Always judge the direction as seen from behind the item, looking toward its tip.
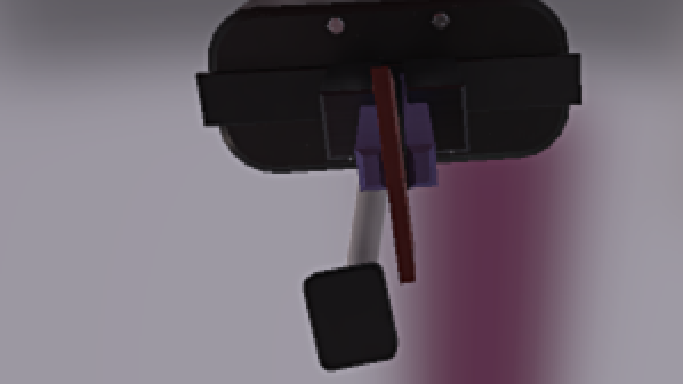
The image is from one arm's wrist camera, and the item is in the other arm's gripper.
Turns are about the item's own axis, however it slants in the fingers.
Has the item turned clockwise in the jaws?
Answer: yes
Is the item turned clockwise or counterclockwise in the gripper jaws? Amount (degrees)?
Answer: 2.2° clockwise
